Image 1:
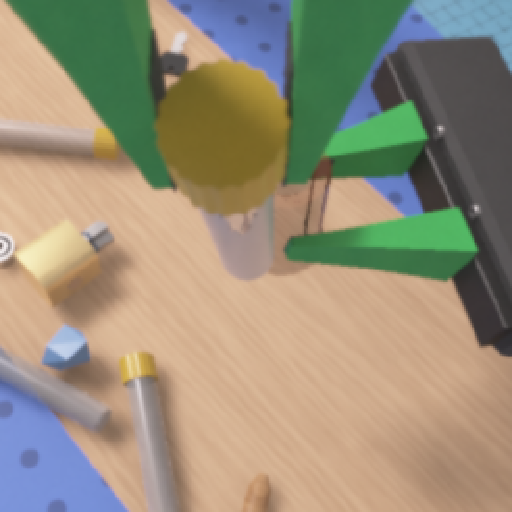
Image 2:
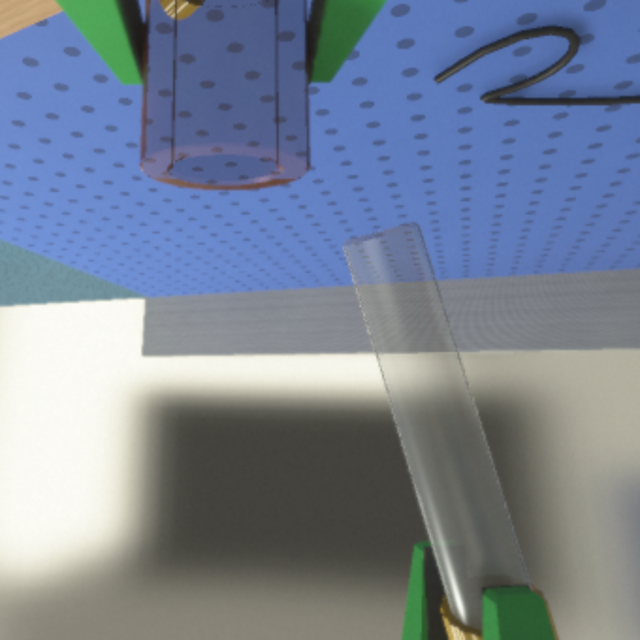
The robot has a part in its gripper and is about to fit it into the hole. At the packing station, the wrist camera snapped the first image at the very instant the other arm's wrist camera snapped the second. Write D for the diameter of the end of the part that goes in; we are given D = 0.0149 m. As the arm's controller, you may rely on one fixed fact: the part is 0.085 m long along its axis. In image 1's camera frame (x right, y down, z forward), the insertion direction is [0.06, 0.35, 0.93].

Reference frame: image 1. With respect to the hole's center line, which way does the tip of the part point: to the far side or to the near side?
Far side
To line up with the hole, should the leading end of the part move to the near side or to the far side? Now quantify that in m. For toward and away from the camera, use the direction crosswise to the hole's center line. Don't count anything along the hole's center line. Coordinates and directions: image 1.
Far side, 0.0338 m
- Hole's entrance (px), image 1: [286, 169]
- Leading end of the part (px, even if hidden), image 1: [247, 255]
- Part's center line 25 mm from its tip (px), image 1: [243, 232]
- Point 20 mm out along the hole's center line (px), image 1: [290, 124]
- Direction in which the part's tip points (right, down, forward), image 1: [0.10, 0.07, 0.99]
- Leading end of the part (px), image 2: [379, 231]
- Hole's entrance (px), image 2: [224, 171]
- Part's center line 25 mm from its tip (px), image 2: [417, 357]
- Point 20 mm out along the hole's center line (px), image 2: [224, 292]
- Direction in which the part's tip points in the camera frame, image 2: [-0.27, -0.96, 0.08]
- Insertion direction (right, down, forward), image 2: [0.01, -0.99, 0.17]
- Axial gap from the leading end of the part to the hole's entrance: 0.0067 m
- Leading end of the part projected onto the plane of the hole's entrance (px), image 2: [378, 197]
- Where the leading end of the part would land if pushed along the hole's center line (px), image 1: [248, 266]
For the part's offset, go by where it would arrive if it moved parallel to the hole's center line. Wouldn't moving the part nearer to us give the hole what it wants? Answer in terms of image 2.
Yes
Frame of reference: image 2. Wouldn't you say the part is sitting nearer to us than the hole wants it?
No
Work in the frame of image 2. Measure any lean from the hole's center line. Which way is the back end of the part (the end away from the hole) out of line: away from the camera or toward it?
Away from the camera
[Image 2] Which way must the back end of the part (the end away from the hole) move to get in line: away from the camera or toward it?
Toward it
